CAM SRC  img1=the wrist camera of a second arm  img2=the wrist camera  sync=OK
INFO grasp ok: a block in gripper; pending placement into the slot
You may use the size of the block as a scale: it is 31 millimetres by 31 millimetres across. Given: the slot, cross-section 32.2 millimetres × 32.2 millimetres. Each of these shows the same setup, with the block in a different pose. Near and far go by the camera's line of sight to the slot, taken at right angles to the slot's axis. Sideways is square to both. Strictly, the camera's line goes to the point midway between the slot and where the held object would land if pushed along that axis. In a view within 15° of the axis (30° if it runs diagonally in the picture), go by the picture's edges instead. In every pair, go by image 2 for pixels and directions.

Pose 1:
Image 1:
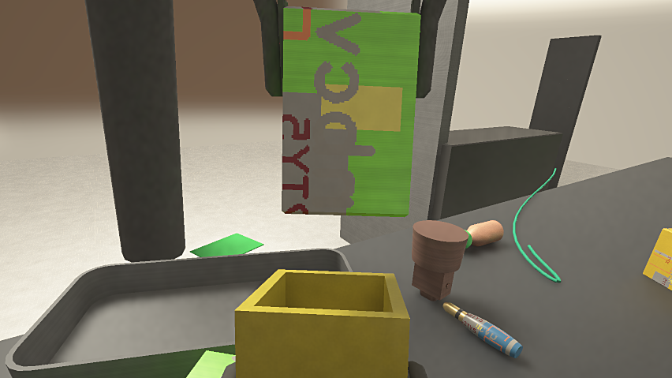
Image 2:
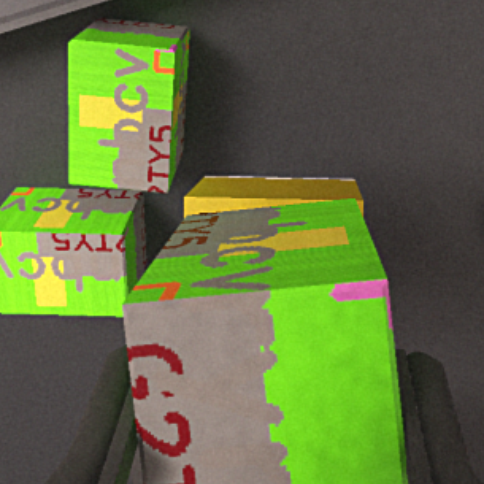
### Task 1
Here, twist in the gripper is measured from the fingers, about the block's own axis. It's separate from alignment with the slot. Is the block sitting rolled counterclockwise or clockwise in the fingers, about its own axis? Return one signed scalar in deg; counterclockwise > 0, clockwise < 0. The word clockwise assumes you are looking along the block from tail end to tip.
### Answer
+7
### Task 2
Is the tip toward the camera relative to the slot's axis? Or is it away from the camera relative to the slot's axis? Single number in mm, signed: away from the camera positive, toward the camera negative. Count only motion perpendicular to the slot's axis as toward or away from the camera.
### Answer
-7.2
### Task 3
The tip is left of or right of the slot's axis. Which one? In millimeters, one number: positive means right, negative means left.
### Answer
+1.6
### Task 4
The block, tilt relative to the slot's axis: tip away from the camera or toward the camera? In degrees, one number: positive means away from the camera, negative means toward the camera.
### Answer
-1
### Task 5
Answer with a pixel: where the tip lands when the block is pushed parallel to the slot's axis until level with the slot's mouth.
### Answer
[284, 256]
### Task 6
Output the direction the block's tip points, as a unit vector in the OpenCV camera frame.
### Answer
[0.03, -0.04, 1.00]

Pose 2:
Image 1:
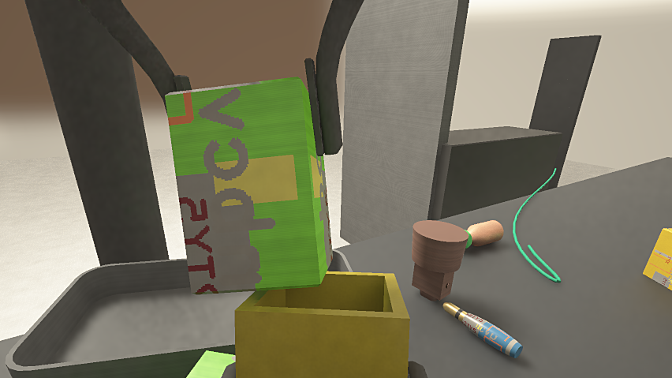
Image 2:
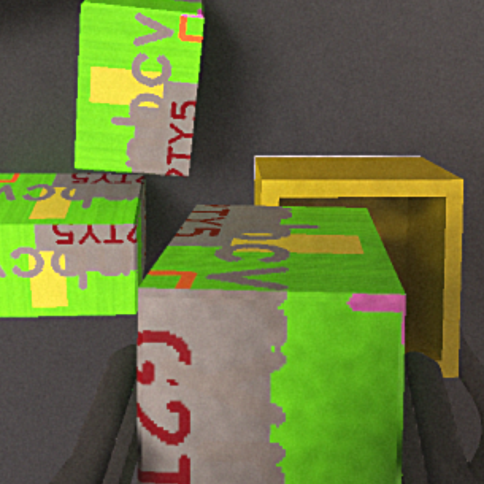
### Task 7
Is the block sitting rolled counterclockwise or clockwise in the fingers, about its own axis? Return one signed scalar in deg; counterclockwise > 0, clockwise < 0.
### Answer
0
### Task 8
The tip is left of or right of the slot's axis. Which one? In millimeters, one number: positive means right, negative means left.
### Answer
-14.7
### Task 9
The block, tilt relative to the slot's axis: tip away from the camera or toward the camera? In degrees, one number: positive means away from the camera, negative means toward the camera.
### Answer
+3
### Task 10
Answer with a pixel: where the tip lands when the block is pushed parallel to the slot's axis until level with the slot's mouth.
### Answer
[279, 282]
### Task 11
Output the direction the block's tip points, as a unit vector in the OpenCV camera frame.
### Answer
[0.03, -0.04, 1.00]

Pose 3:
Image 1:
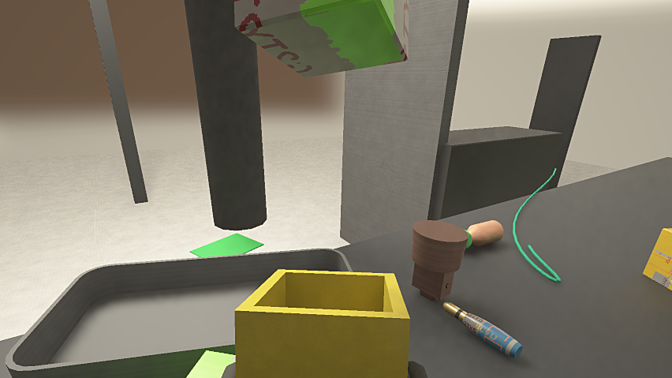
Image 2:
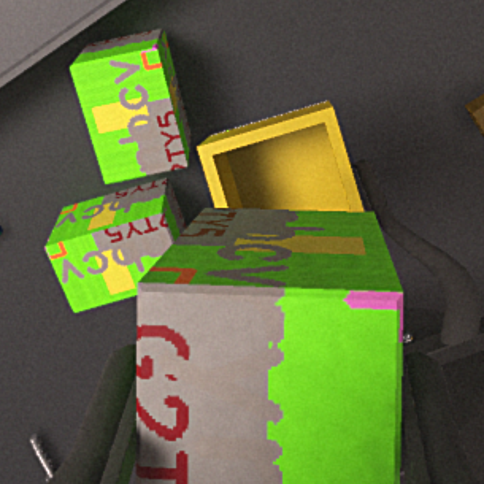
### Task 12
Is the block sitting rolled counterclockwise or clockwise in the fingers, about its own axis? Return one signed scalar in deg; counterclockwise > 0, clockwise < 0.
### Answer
0
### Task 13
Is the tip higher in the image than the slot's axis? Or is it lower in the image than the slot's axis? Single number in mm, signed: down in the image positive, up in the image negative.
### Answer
+6.0
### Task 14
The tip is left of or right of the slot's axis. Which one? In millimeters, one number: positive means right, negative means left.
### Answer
+1.9
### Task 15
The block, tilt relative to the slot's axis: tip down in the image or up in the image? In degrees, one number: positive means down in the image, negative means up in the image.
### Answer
+1
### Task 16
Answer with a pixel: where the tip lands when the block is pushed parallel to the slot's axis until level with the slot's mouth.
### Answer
[291, 216]
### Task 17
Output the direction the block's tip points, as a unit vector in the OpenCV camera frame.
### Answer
[0.07, -0.02, 1.00]

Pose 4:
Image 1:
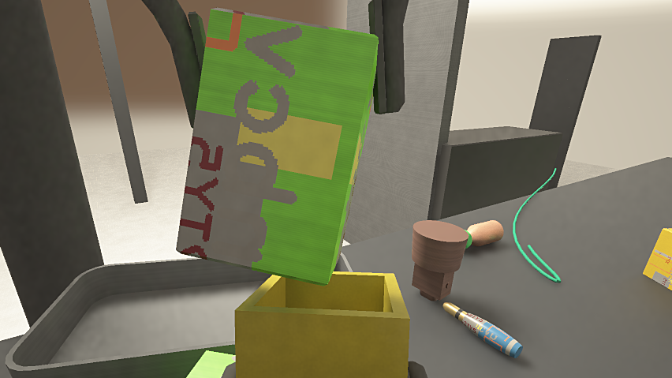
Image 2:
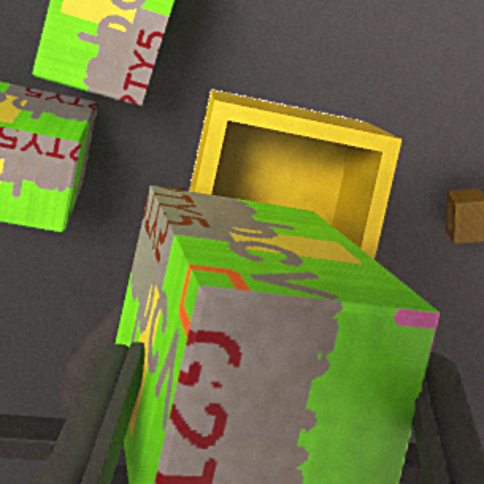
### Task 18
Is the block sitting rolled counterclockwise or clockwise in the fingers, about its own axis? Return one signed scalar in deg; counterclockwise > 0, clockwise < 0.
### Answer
-13
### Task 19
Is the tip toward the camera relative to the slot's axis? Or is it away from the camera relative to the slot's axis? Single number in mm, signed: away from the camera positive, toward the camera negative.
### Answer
+4.5
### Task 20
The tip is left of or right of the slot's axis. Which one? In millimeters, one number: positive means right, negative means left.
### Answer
-16.9
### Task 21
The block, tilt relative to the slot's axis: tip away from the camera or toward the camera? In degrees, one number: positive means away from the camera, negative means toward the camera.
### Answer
-5
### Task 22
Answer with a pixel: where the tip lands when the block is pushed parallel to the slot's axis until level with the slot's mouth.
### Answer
[213, 259]
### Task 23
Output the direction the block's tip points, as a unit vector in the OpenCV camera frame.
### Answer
[-0.30, -0.10, 0.95]

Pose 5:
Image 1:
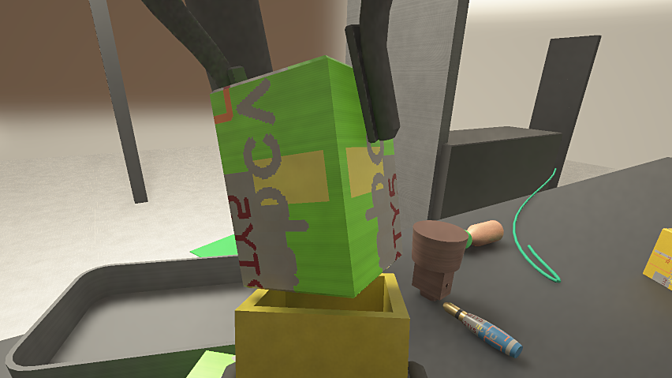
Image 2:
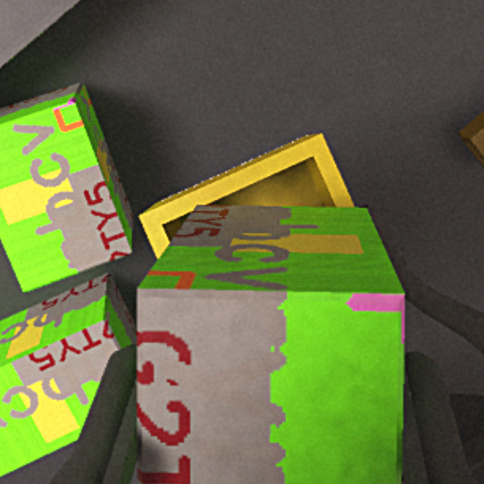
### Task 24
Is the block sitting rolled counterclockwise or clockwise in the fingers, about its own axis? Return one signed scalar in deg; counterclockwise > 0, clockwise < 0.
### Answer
0
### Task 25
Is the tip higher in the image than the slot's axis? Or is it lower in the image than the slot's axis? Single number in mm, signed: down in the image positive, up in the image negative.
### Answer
+3.0
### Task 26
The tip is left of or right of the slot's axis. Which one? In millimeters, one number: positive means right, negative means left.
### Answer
+1.3
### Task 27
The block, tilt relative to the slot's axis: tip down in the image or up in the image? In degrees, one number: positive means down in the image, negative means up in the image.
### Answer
-7
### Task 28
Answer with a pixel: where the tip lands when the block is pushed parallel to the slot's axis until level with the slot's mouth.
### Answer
[278, 282]
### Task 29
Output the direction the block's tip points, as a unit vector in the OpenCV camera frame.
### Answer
[0.03, -0.04, 1.00]
